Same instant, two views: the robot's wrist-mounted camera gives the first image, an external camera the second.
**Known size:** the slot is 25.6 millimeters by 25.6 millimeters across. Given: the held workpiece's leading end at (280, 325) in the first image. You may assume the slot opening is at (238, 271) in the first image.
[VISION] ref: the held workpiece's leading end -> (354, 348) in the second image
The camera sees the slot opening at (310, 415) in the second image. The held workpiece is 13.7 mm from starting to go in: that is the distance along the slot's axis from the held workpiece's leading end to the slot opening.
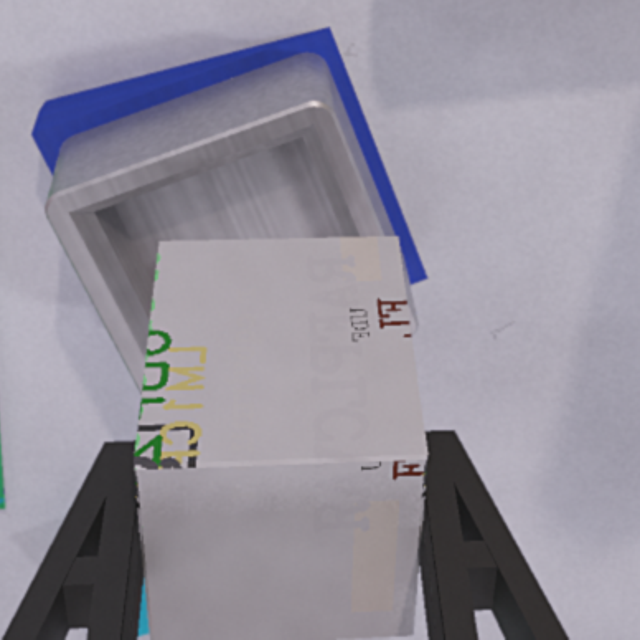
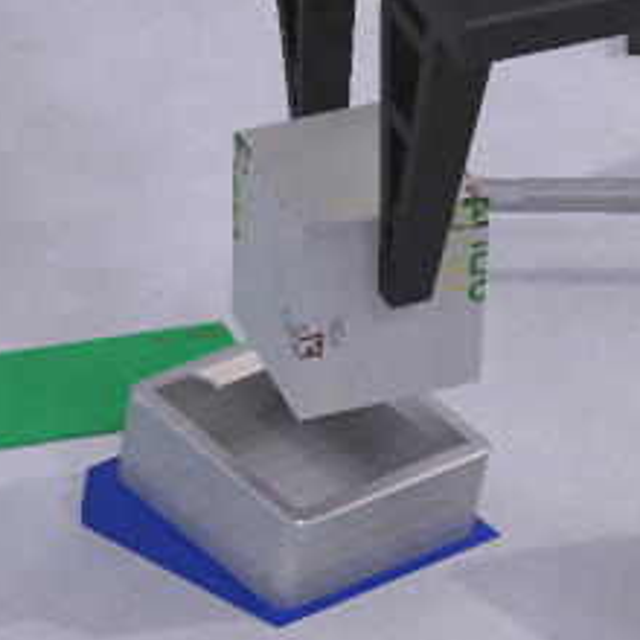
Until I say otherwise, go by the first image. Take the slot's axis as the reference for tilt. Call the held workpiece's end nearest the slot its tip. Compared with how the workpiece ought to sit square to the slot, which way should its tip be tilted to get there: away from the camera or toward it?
Away from the camera

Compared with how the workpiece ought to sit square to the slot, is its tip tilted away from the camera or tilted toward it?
Toward it

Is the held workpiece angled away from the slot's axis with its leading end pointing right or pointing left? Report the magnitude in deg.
right, 2 degrees

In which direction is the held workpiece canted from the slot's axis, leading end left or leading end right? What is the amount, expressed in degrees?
right, 2 degrees

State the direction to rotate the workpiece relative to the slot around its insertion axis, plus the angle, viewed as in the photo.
counterclockwise, 20°

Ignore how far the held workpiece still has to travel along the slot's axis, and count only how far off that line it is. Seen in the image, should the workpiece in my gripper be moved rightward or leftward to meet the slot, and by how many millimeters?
Leftward, 4 mm

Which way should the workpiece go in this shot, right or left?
It should go left.

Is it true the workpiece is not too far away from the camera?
Yes

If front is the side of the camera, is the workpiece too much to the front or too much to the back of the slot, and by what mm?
Too much to the front, 2 mm.
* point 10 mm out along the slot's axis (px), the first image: (239, 322)
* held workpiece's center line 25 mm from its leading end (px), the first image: (282, 520)
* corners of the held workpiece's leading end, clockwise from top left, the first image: (159, 239), (397, 234), (388, 403), (171, 409)
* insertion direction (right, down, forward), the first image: [-0.10, -0.39, 0.92]
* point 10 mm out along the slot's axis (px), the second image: (323, 353)
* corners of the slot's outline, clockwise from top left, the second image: (173, 392), (319, 336), (449, 437), (301, 497)
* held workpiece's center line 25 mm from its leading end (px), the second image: (359, 188)
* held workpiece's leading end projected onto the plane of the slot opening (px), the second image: (336, 433)
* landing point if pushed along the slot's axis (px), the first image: (276, 256)
